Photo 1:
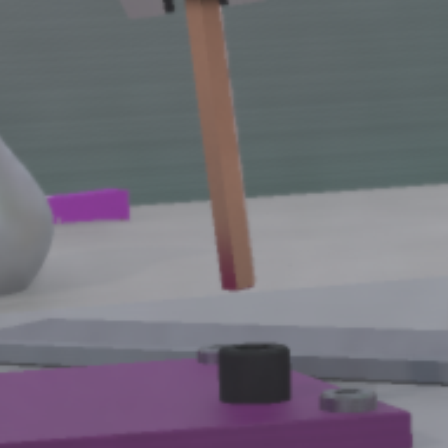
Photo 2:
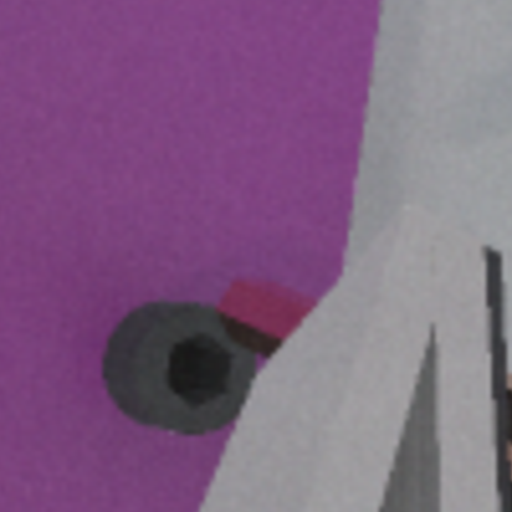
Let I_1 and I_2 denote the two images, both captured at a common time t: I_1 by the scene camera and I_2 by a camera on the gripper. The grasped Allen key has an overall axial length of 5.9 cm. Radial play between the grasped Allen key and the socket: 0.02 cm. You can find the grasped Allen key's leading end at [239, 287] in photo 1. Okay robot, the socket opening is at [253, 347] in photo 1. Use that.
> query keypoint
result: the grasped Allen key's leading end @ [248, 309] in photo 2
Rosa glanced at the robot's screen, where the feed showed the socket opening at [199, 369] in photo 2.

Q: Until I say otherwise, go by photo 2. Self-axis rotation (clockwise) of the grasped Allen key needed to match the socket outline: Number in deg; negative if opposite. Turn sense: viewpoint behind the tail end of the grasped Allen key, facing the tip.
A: -24
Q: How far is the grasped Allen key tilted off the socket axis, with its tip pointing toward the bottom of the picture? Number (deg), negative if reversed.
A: -6
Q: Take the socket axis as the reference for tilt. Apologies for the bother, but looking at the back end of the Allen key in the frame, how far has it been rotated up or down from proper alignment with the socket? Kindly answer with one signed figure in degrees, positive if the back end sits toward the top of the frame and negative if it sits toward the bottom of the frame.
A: -6°
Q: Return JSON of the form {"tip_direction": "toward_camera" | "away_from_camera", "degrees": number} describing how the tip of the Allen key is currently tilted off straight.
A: {"tip_direction": "away_from_camera", "degrees": 8}
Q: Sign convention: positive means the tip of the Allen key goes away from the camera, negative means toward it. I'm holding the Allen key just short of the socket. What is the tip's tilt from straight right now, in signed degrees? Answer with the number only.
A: 8
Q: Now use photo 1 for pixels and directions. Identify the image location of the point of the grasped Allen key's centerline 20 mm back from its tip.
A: [219, 128]
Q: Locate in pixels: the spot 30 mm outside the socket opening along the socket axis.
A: [246, 101]
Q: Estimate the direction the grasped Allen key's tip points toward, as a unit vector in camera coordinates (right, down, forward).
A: [0.18, 0.95, 0.25]
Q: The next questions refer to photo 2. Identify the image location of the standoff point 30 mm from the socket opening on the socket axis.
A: [407, 399]
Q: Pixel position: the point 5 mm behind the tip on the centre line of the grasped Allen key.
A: [269, 319]
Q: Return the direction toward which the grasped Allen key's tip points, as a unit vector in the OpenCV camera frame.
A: [-0.33, -0.04, 0.94]
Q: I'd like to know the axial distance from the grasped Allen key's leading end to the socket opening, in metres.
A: 0.007 m
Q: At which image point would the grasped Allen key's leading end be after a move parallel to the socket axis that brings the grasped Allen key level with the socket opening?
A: [205, 306]
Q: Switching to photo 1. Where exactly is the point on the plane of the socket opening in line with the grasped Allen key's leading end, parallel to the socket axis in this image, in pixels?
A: [240, 343]
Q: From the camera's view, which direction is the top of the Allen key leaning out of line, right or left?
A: Left
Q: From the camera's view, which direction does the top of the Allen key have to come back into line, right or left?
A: Right
